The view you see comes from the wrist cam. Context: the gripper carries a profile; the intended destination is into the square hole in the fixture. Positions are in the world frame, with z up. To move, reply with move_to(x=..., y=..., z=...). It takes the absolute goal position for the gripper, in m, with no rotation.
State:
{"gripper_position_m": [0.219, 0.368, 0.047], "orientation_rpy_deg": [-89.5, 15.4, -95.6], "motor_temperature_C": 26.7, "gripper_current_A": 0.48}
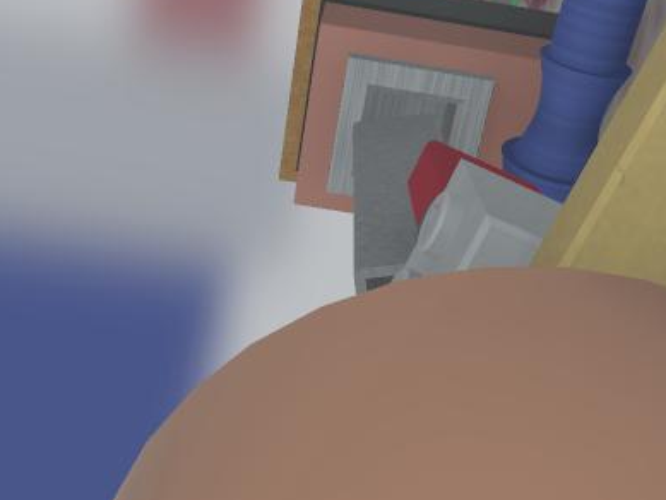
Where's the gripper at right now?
[0.219, 0.368, 0.047]
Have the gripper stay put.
move_to(x=0.219, y=0.368, z=0.047)
